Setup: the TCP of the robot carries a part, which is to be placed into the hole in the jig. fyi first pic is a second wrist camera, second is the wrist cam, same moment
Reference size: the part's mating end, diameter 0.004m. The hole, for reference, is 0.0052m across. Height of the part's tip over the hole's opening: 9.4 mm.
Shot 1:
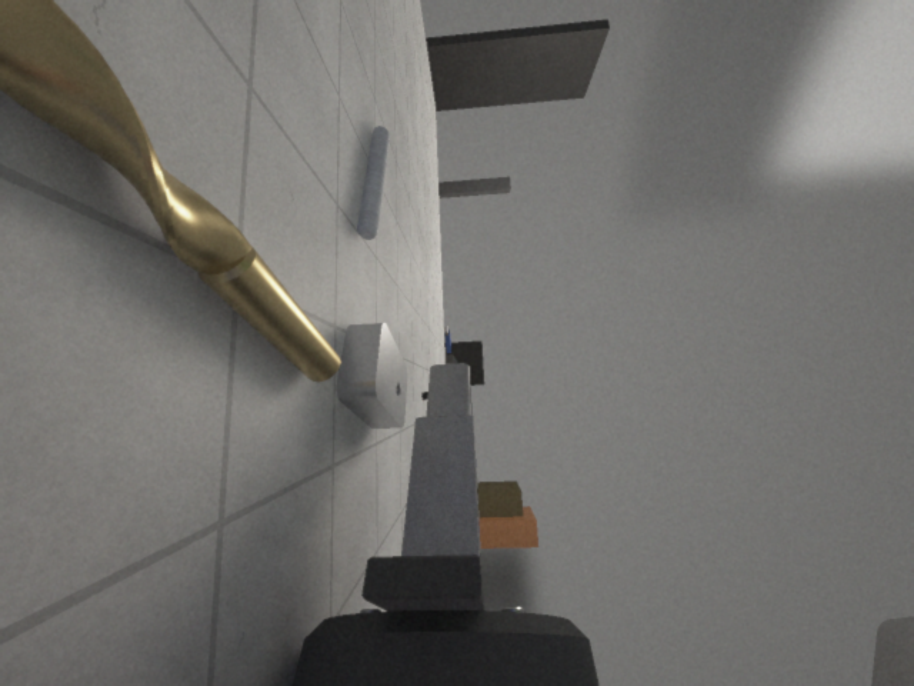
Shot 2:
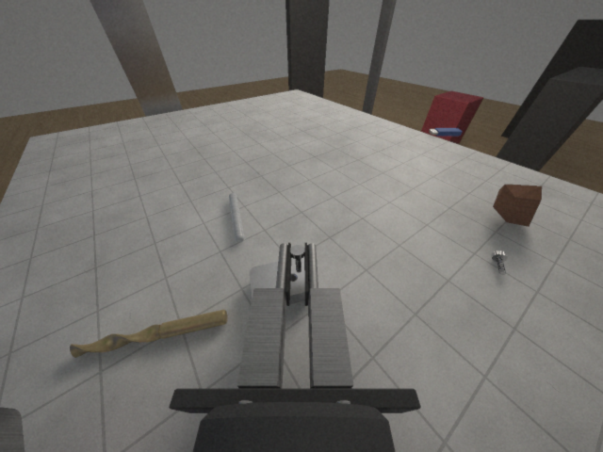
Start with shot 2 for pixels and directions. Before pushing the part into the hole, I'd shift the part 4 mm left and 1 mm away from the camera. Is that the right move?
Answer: Not yet. Tilt the part's tail end 7° towards the camera, pivoting on its leading end. Then make that move, and push it straight in.
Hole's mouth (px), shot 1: (398, 390)
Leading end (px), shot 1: (422, 396)
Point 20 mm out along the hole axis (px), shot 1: (445, 388)
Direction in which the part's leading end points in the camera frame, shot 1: [-0.99, 0.16, -0.01]
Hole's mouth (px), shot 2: (292, 277)
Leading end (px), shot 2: (298, 270)
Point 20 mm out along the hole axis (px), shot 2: (292, 261)
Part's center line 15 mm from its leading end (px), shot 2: (297, 255)
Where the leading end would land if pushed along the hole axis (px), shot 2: (299, 278)
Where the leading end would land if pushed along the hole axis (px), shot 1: (400, 397)
